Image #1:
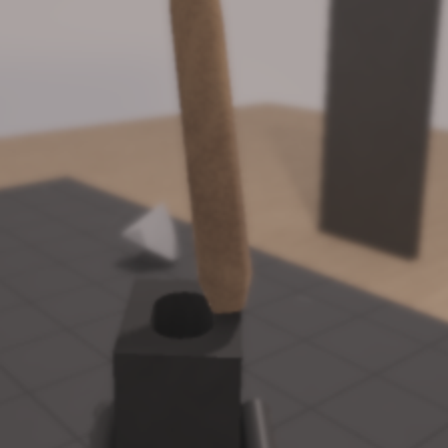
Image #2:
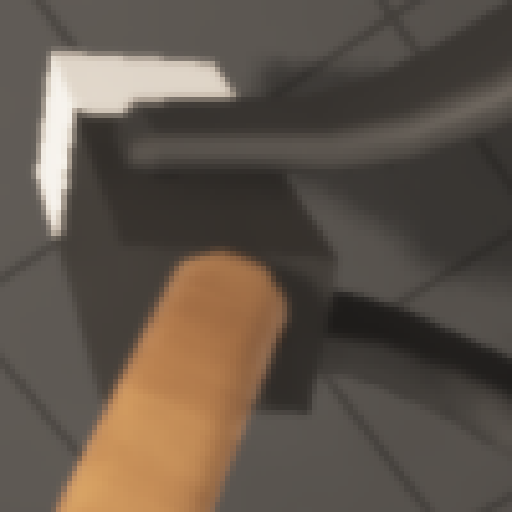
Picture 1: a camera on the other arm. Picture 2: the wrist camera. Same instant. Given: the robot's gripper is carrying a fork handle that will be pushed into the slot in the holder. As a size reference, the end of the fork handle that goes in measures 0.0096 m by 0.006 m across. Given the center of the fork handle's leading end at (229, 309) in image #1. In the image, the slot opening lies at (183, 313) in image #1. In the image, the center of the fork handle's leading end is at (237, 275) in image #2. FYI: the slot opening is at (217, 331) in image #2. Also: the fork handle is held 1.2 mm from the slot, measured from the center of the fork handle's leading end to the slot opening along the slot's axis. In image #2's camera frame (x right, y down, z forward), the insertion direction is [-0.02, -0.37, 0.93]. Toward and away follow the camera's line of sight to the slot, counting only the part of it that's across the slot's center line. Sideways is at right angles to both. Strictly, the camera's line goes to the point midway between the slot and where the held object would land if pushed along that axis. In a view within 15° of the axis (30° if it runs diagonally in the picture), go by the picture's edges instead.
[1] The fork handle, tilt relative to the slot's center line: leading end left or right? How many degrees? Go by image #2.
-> Right, 23 degrees
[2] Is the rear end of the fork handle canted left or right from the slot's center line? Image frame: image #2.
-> Left
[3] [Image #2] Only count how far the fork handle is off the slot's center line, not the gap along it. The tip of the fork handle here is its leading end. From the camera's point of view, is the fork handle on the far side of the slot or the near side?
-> The near side
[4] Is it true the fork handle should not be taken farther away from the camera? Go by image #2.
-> No
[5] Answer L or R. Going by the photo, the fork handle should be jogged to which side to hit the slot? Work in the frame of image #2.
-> L
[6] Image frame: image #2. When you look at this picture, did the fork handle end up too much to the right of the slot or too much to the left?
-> right
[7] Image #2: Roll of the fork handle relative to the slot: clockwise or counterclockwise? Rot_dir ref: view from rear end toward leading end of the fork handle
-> Clockwise
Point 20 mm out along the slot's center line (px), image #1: (182, 161)
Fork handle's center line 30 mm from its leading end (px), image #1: (202, 67)
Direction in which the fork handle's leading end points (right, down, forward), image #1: [0.11, 0.99, -0.03]
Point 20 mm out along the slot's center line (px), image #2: (269, 447)
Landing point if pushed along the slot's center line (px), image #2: (234, 269)
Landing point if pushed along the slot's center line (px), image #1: (229, 317)
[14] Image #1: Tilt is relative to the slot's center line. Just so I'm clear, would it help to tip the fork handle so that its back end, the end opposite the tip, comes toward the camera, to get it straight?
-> Yes
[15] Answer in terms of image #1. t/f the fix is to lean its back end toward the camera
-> true
